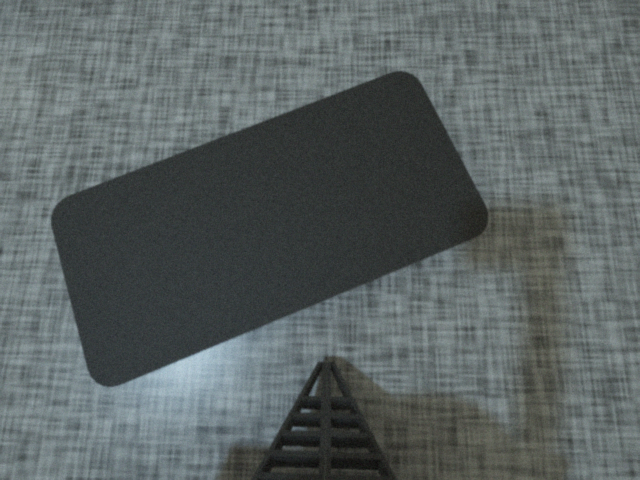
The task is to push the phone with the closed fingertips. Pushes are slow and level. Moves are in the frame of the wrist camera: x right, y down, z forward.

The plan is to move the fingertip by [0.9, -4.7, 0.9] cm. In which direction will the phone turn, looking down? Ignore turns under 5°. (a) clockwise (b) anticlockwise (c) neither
b
